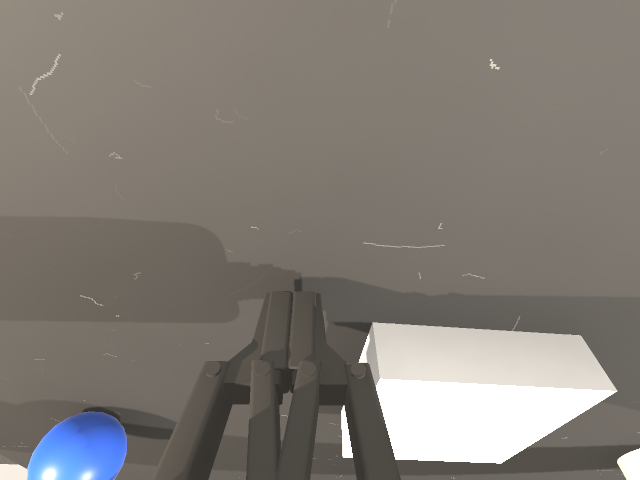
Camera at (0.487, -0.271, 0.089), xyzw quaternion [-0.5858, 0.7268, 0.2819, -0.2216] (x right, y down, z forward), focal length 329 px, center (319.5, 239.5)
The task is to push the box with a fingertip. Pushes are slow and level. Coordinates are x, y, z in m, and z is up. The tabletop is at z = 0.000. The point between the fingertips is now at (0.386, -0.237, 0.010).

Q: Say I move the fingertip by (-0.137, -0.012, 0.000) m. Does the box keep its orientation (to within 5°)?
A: No

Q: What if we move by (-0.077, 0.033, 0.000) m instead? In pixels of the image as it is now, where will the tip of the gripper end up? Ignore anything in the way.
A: (273, 394)
